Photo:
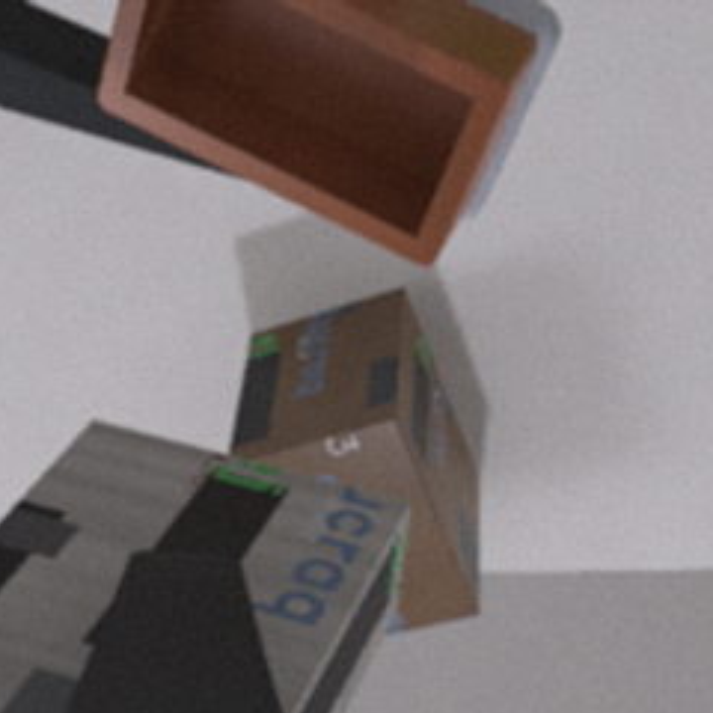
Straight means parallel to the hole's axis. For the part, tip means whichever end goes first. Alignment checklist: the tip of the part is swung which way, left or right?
right
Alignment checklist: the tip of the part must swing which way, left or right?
left
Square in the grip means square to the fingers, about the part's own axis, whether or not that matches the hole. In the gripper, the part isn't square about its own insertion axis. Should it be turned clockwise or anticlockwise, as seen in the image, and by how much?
clockwise, 5°
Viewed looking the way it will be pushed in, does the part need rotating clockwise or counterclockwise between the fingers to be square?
clockwise
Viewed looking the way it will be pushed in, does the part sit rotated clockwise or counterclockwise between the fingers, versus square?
counterclockwise
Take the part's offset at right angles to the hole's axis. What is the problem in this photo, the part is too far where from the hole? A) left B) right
B
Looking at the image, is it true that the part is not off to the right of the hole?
No
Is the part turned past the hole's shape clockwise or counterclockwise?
counterclockwise
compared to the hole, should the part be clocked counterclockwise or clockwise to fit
clockwise
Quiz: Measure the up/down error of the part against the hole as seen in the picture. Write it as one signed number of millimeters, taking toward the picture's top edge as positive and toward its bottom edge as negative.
-30.6 mm
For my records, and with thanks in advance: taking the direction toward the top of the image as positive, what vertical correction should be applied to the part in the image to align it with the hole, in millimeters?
+30.6 mm
